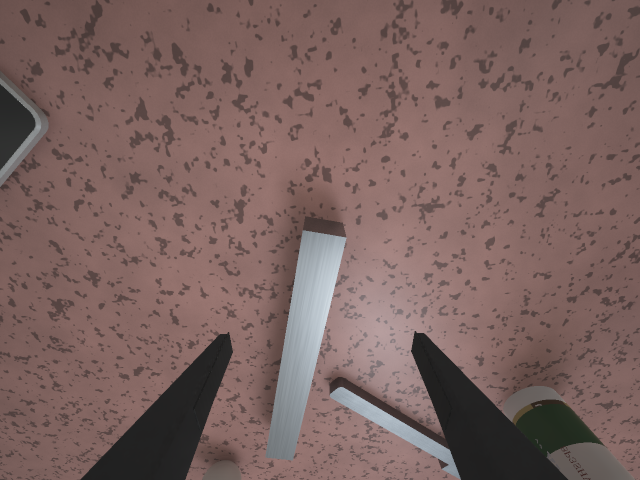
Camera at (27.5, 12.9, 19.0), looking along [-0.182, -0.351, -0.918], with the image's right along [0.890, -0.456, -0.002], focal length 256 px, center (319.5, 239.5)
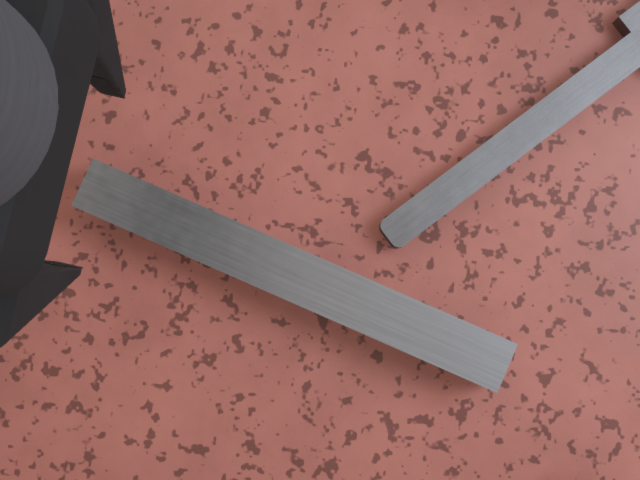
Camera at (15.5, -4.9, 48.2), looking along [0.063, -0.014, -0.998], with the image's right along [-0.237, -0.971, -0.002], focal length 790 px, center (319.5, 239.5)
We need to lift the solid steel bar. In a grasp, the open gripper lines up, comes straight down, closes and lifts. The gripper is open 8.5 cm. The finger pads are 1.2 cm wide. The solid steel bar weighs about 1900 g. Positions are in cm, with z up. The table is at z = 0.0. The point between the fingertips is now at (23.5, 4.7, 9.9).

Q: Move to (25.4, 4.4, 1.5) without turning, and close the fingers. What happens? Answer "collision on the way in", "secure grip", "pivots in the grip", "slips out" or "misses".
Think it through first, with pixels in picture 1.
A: Open fingertips: (289, 252) and (401, 251)
Their height above the table: 1.5 cm
Way in: clear.
The fingers overlap it by 1.5 cm from their tips.
Width at the pads: 3.4 cm
Once gripped, the pads press on it about 15° from head-on.
Weight: about 1900 g
Center of mass: (298, 358), 11.1 cm horizontally from the middle of where it's gripped
That's more twist than the pads can resist.
Answer: pivots in the grip

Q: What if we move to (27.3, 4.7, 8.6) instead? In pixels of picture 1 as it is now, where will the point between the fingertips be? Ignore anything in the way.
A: (392, 294)

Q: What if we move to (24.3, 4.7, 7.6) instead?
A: (335, 304)
